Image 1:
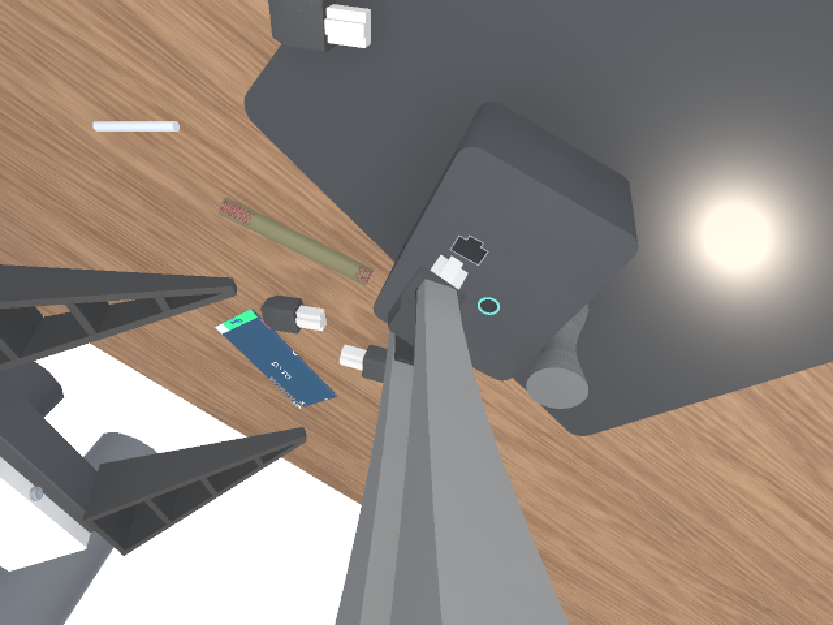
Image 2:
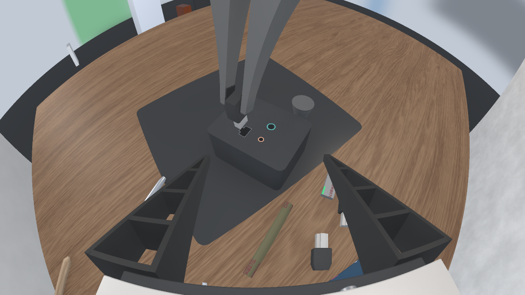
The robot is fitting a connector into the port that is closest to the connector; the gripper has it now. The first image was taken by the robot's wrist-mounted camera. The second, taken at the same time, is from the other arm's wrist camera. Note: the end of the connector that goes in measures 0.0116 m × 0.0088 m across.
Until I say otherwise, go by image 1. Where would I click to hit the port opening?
(469, 250)
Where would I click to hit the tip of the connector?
(450, 269)
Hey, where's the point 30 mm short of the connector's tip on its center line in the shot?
(419, 318)
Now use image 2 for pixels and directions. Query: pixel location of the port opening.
(245, 131)
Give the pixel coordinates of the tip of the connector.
(241, 123)
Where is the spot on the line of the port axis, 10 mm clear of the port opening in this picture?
(244, 125)
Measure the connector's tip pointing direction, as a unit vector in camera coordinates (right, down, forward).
[0.06, 0.47, 0.88]
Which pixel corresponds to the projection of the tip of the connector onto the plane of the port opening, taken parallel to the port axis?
(242, 134)
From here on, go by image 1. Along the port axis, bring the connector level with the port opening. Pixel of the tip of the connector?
(458, 245)
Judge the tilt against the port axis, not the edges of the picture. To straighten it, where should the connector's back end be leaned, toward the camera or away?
It should be leaned away from the camera.
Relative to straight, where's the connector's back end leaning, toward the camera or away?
It's leaning toward the camera.
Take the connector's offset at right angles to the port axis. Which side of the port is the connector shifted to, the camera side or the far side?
The camera side, 1.0 mm.
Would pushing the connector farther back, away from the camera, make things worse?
No
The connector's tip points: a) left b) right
b
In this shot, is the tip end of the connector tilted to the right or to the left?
It's tilted to the right.
